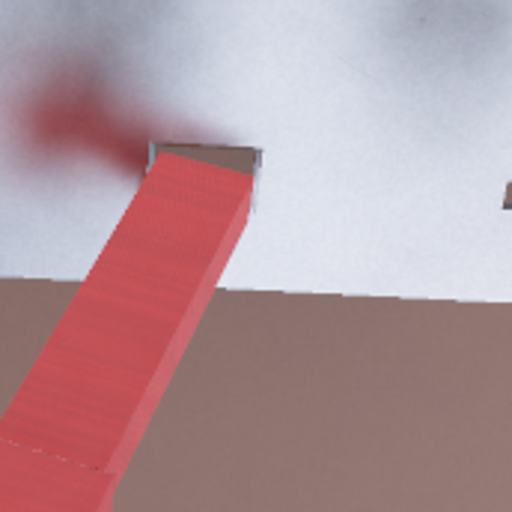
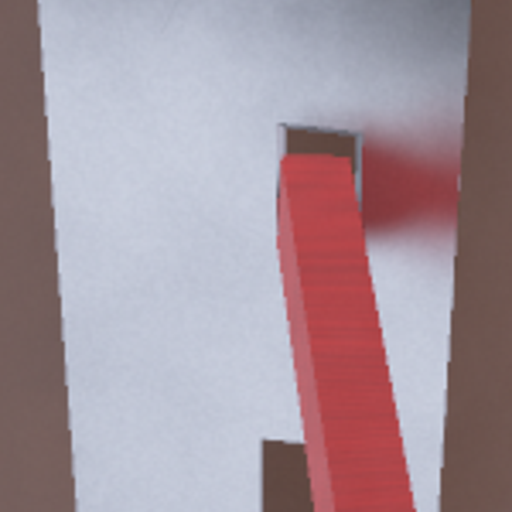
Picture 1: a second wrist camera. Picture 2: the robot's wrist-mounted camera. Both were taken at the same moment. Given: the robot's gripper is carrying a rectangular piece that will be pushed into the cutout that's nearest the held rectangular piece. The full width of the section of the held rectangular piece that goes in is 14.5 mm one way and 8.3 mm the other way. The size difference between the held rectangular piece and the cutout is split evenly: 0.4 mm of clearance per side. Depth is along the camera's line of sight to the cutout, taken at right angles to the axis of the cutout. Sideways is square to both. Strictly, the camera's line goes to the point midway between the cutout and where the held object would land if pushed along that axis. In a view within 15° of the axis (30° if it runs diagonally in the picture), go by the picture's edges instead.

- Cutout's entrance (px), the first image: (203,179)
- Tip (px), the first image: (204,186)
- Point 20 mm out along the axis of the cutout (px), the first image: (208,233)
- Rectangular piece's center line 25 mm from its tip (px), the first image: (148,290)
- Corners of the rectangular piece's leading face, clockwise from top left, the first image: (160,151), (254,176), (248,221), (157,196)
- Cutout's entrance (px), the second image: (319,192)
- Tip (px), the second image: (312,202)
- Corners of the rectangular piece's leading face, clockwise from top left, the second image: (281,155), (348,156), (341,246), (276,246)
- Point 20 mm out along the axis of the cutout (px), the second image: (293,250)
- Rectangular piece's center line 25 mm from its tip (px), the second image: (334,341)
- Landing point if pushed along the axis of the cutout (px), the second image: (316,192)
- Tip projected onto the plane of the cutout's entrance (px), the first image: (203,177)
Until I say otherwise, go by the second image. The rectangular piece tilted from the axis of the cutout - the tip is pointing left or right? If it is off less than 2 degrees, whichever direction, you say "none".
Left
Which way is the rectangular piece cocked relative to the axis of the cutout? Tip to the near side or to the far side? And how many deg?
Near side, 13 degrees
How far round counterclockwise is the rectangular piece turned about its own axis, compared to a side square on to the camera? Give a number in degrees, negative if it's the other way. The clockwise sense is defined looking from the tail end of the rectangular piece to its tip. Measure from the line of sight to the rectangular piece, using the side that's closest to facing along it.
-10
